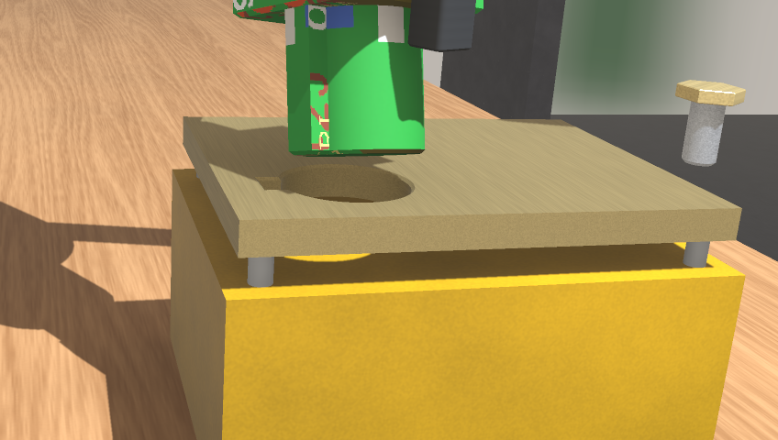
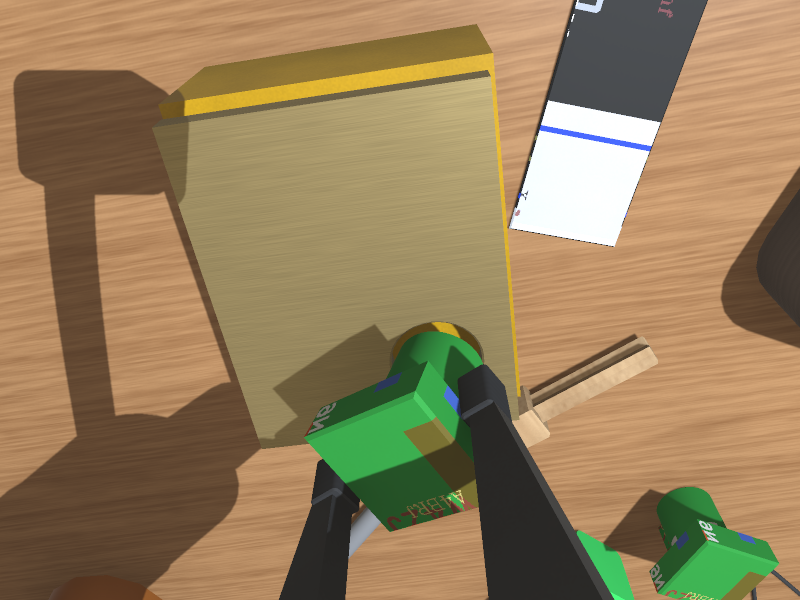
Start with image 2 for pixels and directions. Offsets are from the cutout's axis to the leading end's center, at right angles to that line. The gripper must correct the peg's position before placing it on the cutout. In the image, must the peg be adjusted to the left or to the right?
To the left
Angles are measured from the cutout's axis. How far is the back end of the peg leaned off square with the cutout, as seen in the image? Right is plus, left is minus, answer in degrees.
-16°
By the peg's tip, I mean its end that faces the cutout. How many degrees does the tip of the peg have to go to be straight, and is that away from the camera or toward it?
2°, away from the camera
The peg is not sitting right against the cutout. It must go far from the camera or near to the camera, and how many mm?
Far from the camera, by 2.7 mm.
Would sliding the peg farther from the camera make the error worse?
No
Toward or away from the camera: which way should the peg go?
Away from the camera
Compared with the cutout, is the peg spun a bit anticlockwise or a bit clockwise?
anticlockwise
